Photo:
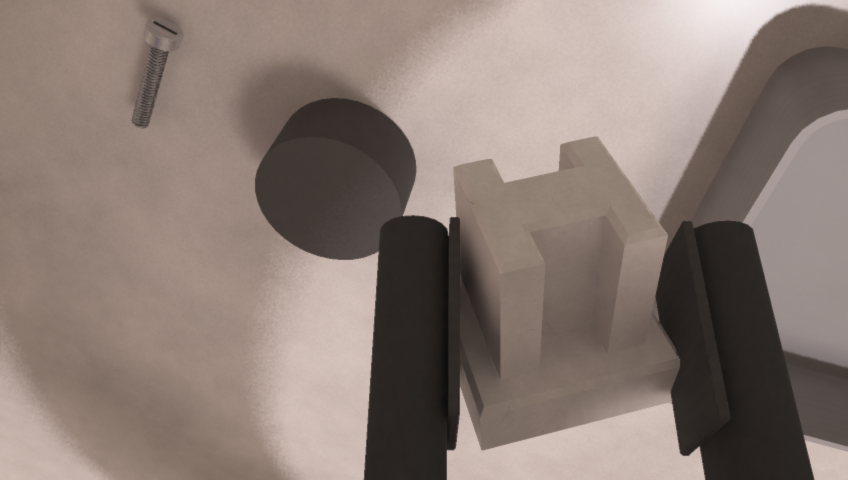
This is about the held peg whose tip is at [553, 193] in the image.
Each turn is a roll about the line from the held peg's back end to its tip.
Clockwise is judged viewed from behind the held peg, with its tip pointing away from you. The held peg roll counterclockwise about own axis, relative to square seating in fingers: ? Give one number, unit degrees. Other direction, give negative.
-14.9

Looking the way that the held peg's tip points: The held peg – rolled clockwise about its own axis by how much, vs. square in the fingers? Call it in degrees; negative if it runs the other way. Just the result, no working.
14.9

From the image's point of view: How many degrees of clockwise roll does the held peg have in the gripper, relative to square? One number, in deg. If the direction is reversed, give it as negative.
-14.9

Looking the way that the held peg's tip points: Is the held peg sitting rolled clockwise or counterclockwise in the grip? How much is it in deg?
Clockwise, 14.9 degrees
